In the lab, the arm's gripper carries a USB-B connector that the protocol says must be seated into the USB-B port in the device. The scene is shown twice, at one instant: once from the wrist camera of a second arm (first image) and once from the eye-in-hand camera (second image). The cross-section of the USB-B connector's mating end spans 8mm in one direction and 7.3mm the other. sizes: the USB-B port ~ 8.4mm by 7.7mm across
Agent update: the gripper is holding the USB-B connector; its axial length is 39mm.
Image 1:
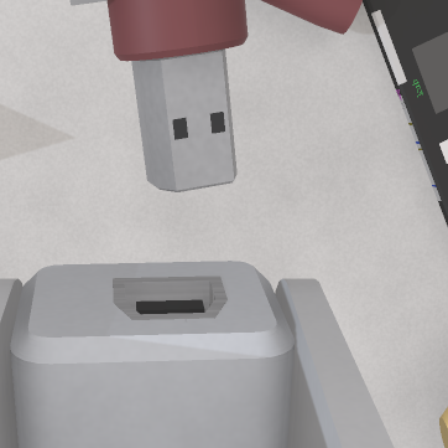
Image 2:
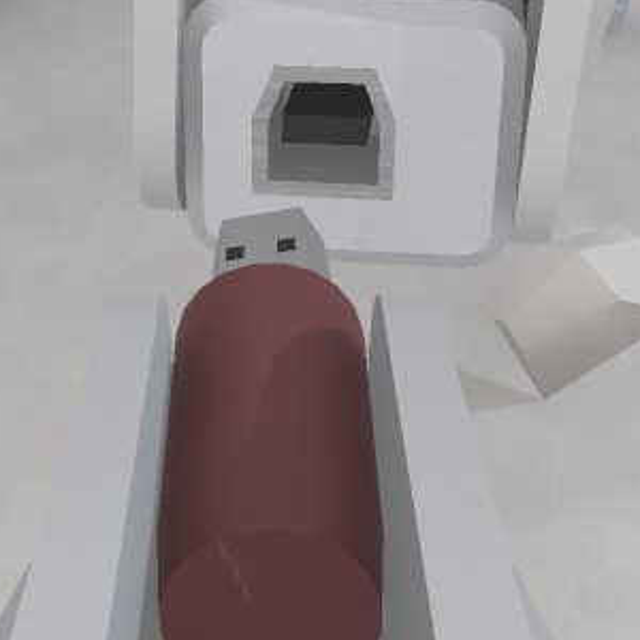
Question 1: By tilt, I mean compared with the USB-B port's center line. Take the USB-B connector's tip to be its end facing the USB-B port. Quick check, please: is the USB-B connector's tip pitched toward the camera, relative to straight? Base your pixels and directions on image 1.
Yes
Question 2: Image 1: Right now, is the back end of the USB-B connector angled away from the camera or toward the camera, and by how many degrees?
Away from the camera, 5 degrees
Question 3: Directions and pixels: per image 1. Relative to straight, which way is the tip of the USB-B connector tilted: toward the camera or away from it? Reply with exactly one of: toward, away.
toward
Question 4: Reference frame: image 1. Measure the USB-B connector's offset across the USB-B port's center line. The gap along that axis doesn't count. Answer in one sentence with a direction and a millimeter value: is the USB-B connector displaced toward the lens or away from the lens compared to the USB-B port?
It is displaced 7 mm away from the lens.
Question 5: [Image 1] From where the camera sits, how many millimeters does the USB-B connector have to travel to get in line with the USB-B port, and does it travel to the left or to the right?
2 mm, to the left
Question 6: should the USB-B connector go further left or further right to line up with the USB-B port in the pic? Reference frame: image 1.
further left
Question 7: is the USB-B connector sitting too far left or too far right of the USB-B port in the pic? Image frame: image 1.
too far right
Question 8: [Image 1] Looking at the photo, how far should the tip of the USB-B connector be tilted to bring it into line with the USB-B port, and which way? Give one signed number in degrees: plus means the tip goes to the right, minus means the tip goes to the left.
-7°
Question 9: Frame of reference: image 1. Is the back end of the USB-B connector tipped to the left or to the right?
left
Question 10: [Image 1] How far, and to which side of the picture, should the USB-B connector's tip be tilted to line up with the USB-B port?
7° to the left
